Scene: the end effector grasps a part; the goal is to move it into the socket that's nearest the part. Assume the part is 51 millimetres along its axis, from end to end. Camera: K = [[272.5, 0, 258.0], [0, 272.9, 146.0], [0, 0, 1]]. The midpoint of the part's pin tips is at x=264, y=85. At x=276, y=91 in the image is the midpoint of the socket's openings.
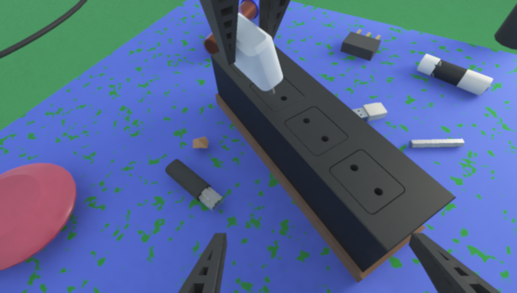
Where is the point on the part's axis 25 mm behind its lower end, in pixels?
x=254, y=61
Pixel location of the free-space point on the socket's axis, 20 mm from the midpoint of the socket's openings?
x=276, y=69
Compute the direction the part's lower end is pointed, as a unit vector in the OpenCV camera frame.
[0.27, 0.43, 0.86]
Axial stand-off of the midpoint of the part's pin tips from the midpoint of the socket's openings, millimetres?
8 mm
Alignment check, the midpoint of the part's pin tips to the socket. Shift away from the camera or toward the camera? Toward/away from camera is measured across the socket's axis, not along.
away
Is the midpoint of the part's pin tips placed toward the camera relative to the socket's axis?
yes
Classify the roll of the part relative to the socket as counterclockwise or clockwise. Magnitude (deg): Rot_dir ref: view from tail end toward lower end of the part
2.4 degrees counterclockwise
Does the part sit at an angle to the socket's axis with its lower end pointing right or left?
right
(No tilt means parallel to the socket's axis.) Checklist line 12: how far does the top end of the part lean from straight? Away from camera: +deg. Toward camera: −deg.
-10.1°
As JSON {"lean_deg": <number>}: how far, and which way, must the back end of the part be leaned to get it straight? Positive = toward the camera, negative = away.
{"lean_deg": -10.1}
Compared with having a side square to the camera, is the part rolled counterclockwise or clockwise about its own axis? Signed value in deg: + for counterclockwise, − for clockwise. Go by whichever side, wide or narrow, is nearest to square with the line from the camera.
19.8
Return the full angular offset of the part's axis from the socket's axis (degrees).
16.6
